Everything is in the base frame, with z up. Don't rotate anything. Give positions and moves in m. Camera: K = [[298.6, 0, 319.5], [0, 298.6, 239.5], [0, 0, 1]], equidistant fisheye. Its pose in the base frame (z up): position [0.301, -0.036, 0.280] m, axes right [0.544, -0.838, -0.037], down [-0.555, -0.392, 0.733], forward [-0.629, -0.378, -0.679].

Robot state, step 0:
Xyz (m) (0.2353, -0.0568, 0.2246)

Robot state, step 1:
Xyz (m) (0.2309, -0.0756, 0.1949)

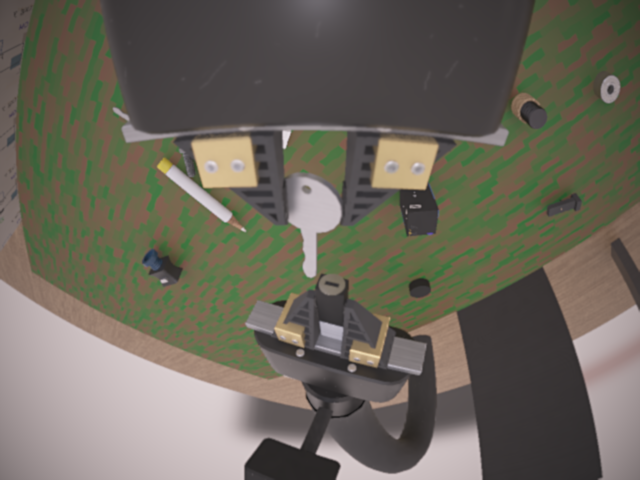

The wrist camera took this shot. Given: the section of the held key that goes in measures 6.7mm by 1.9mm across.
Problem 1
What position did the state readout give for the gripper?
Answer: (0.2309, -0.0756, 0.1949)
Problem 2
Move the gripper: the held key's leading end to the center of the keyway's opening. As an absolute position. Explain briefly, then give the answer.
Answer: Now at (0.2309, -0.0756, 0.1949)
Move by (0.0043, -0.0102, 0.0035)
x: 0.2309 + 0.0043 = 0.2352
y: -0.0756 - 0.0102 = -0.0858
z: 0.1949 + 0.0035 = 0.1984
So: (0.2352, -0.0858, 0.1984)
